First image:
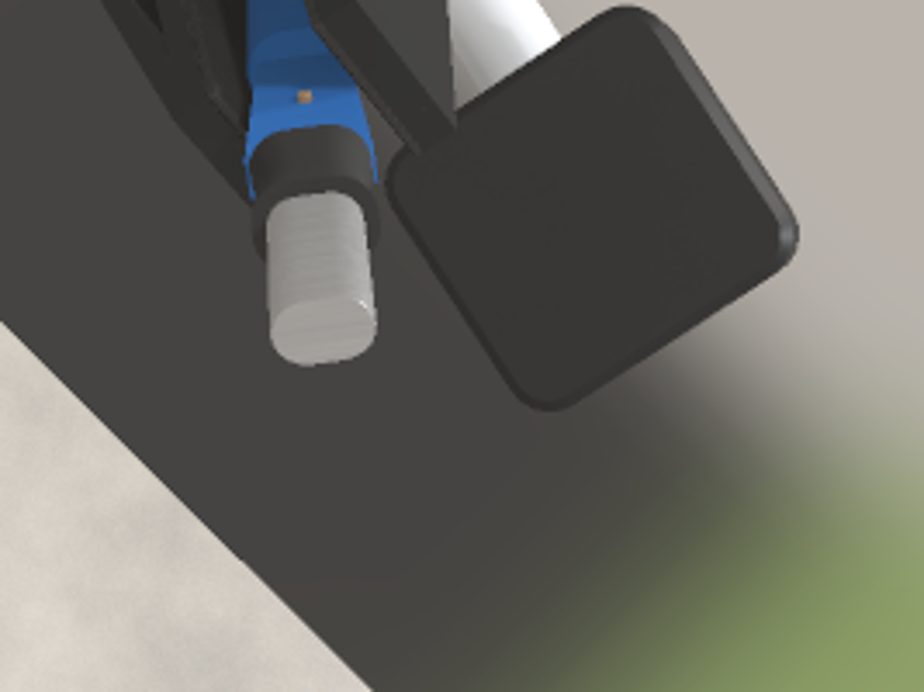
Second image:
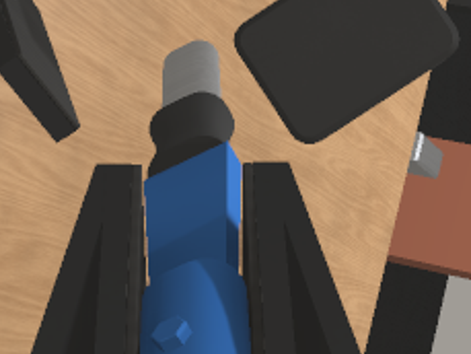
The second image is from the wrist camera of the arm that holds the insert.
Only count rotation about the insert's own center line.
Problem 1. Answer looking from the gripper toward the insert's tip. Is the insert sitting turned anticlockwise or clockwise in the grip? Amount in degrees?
Anticlockwise, 27°
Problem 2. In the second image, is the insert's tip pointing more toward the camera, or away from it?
Away
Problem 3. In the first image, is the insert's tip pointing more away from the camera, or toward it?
Toward
